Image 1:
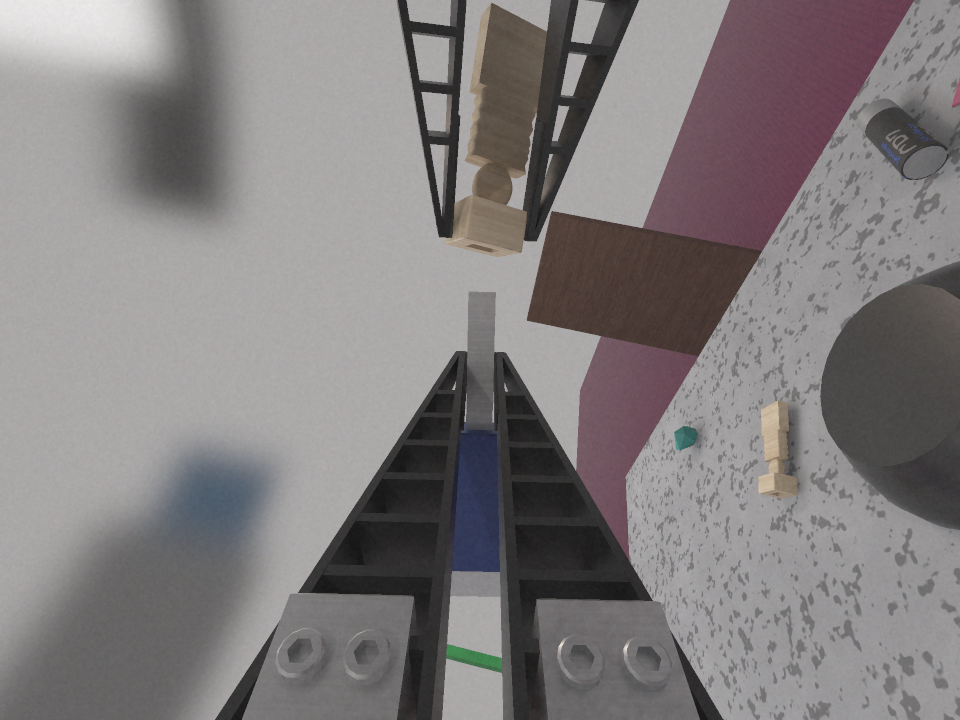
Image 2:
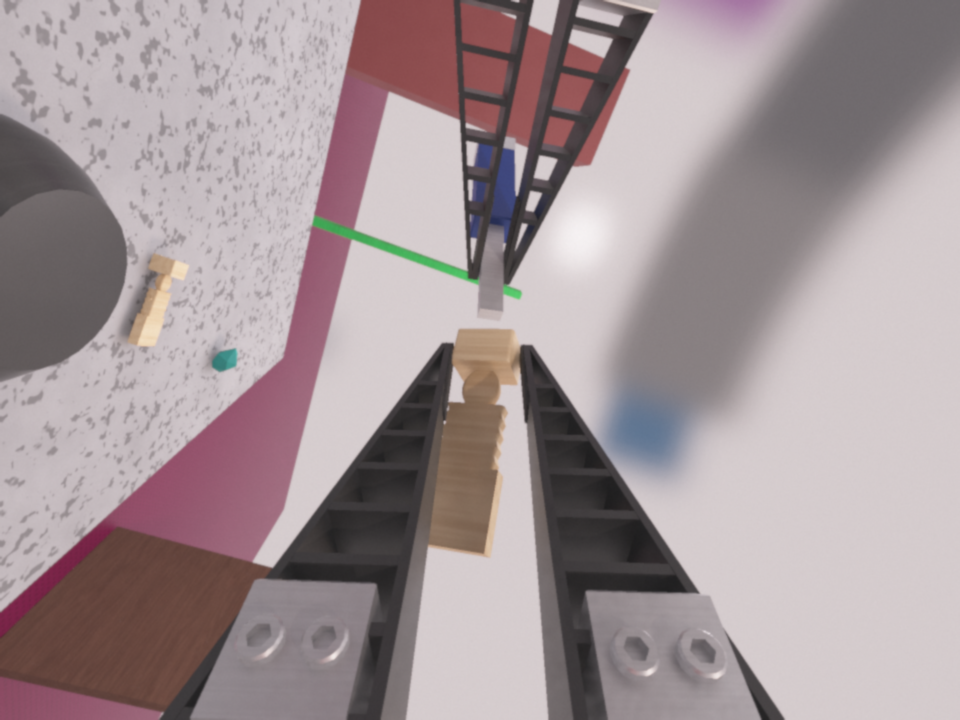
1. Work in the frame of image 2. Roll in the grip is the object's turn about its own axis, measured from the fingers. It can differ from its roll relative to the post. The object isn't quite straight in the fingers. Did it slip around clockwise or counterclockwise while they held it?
It slipped around counterclockwise, 15 degrees.
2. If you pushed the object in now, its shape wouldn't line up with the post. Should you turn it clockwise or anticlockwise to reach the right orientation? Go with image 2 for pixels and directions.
Turn it clockwise.
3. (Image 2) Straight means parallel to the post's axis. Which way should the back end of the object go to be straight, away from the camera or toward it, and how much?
Toward the camera, 4 degrees.
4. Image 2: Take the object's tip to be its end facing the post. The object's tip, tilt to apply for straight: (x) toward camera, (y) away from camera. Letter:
y
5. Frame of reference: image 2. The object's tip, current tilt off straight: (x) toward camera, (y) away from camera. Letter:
x
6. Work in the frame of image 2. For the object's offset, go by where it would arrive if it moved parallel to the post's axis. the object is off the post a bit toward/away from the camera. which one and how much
toward, 2.0 mm
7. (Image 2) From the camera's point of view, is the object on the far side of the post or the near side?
The near side
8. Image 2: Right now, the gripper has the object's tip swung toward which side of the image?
Right
